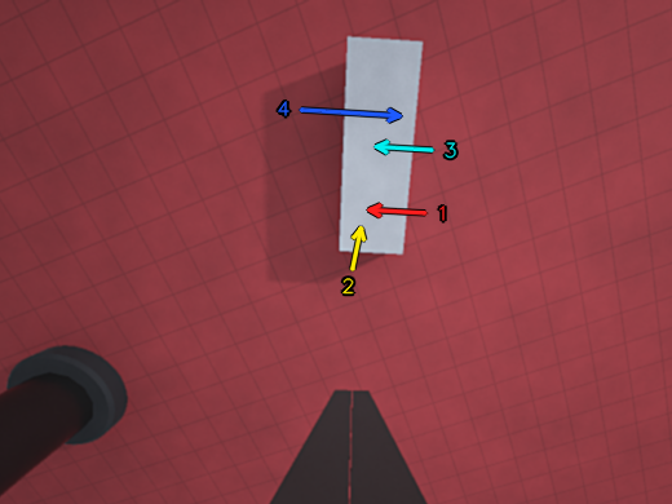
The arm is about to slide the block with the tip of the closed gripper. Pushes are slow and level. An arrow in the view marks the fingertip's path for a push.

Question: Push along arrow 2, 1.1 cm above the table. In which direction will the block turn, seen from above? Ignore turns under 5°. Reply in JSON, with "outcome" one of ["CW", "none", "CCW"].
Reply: {"outcome": "none"}
